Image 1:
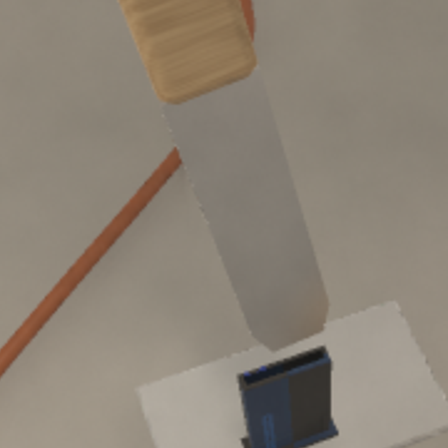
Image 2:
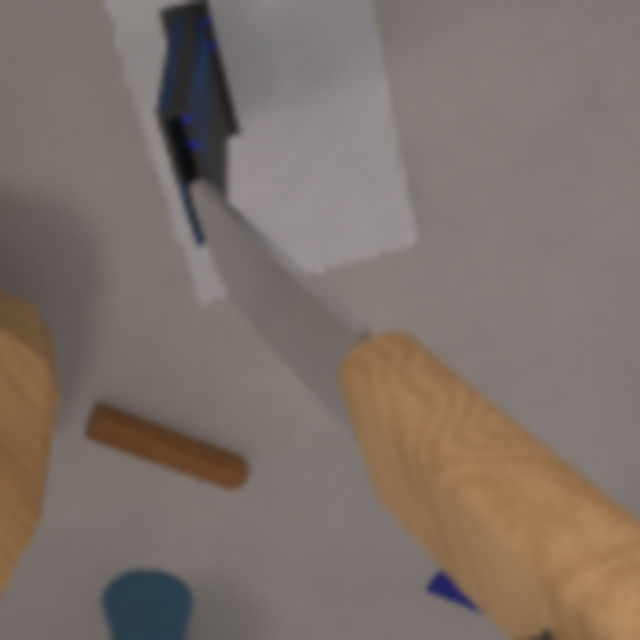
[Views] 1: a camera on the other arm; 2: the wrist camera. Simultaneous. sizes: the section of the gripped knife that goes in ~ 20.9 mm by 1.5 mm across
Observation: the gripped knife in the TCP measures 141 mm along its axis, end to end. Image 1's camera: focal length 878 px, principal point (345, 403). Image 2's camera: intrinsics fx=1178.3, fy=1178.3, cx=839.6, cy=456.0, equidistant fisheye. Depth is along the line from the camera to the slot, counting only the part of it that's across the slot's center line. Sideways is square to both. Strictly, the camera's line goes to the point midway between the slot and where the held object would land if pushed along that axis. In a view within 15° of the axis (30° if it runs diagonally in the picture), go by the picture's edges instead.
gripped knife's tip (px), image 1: (298, 341)
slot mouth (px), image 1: (284, 367)
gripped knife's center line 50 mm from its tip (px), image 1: (241, 176)
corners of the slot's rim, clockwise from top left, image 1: (243, 376), (321, 349), (325, 358), (246, 385)
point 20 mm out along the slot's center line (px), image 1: (281, 327)
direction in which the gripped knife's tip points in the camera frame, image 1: [0.21, 0.65, 0.73]
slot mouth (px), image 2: (191, 178)
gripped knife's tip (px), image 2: (204, 228)
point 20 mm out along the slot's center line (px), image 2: (188, 240)
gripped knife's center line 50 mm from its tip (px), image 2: (316, 343)
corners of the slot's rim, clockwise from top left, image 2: (165, 119), (181, 114), (217, 234), (202, 239)
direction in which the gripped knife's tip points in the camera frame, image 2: [-0.69, -0.43, 0.58]
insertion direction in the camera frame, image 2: [-0.42, -0.63, 0.65]
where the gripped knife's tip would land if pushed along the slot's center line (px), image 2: (204, 200)
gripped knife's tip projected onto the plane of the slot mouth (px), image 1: (298, 358)
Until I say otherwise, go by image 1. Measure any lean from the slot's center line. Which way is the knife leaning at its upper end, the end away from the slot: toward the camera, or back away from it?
Back away from it
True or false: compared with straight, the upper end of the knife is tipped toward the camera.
False
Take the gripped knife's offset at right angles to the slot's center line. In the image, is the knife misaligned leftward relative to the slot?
No
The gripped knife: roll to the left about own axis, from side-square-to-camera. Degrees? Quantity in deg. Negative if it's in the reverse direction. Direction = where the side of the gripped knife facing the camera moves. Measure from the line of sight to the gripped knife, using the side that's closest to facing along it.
-6
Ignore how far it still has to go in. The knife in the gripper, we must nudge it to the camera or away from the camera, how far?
To the camera, 2 mm.
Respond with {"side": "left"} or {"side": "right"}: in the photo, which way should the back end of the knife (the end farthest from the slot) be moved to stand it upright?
{"side": "right"}
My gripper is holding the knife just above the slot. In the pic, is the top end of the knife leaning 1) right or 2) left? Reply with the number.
2
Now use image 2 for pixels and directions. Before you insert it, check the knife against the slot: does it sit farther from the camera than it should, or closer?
Farther
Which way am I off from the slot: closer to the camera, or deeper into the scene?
Deeper into the scene.
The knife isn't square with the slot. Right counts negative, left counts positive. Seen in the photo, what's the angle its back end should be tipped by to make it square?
16°
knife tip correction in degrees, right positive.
16
